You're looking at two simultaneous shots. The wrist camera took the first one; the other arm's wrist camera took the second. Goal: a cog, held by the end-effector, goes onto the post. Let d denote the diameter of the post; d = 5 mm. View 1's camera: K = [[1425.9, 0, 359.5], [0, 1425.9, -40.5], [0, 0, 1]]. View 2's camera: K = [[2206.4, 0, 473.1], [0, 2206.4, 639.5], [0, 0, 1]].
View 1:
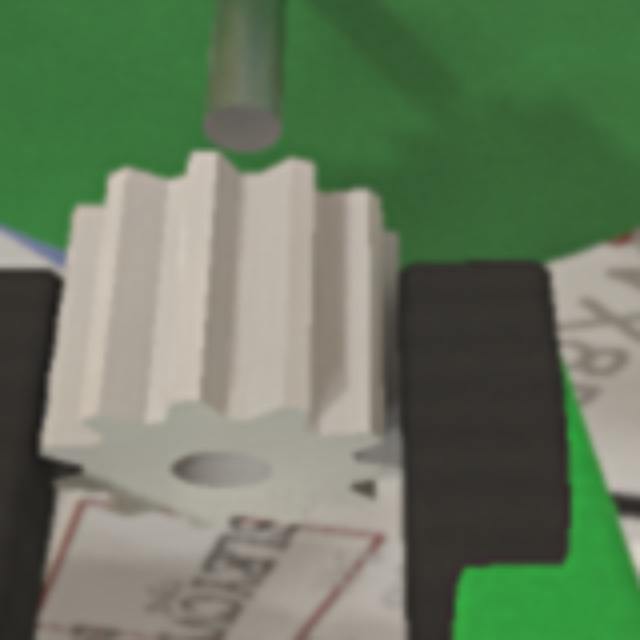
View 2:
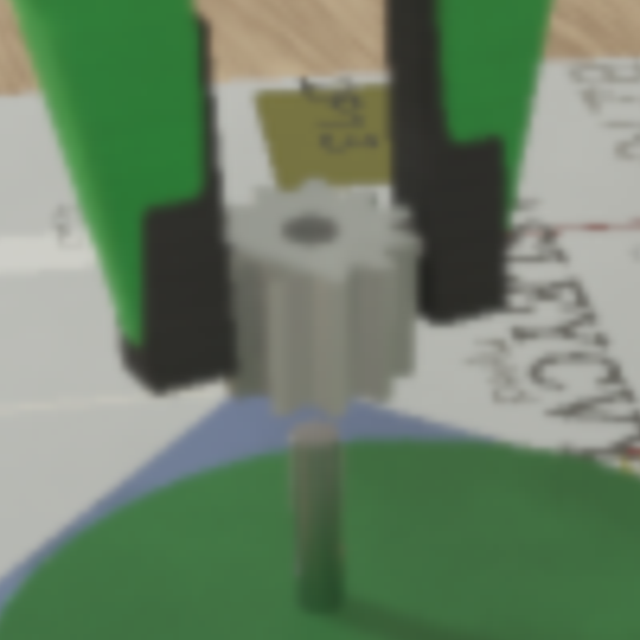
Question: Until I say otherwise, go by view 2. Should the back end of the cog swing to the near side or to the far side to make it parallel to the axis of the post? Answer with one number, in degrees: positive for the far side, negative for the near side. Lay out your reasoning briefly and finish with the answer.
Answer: If it were straight, the cog would be seen about 62° from end-on
It's seen about 58° from end-on
Its back end leans 62 - 58 = 4° to the near side, so its leading end points to the far side
=> 4
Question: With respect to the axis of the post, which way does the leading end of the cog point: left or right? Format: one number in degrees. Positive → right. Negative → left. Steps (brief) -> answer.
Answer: Leading end at (312, 362)
10 mm back along its center line: (311, 271)
If it were straight, that would be at (308, 268)
The difference has a component of 2.8 px right
At about 10.67 px/mm, that's 2.8 / 10.67 = 0.3 mm
Its back end leans asin(0.3 / 10) = 2° that way, so its leading end points left
=> -2
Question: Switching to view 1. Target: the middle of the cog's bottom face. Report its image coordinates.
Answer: (235, 236)
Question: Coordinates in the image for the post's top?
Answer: (242, 129)
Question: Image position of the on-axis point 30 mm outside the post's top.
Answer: (210, 608)
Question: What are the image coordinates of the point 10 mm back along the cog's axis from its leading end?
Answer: (226, 393)
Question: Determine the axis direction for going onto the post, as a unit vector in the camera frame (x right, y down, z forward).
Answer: [0.00, -0.73, 0.68]
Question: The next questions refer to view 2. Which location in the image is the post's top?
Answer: (314, 433)
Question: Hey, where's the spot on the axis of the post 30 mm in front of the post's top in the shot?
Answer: (303, 147)
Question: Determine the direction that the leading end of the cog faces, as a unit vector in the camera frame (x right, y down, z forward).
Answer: [-0.04, 0.77, 0.63]
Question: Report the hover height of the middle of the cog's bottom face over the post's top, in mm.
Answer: 8.0 mm
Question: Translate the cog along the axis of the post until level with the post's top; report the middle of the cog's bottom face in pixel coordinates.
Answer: (315, 433)
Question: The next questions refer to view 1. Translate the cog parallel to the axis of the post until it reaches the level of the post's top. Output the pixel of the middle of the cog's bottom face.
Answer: (242, 130)
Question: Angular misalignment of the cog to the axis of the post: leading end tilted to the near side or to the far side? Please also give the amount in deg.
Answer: near side, 4°
